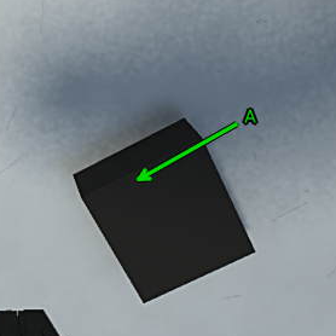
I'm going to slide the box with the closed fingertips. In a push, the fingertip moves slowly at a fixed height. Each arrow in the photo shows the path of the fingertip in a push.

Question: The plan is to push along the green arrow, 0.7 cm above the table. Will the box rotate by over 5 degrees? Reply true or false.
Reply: true
